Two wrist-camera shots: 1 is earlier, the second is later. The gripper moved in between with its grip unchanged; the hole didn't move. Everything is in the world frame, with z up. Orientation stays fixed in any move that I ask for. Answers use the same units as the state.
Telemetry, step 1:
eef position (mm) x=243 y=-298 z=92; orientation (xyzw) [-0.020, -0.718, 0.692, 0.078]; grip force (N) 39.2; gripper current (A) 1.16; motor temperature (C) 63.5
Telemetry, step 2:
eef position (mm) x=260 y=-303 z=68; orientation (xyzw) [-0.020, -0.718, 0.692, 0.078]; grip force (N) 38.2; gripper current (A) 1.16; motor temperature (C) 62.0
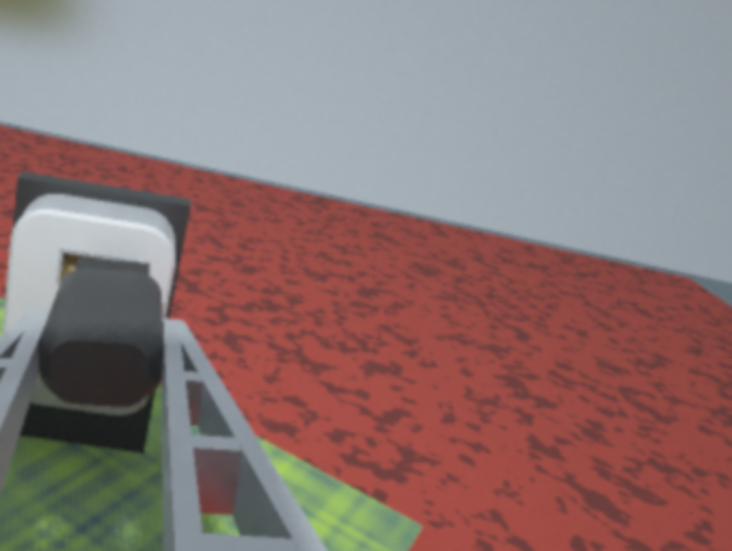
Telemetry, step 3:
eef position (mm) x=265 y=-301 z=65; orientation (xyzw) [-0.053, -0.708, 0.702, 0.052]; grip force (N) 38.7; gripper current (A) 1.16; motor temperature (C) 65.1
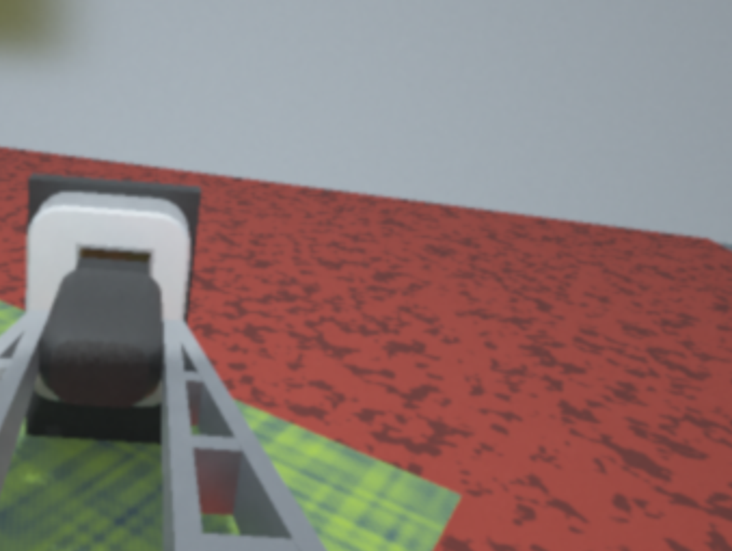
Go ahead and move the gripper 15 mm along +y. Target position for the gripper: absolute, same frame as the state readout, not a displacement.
x=265 y=-286 z=65

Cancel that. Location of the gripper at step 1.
x=243 y=-298 z=92
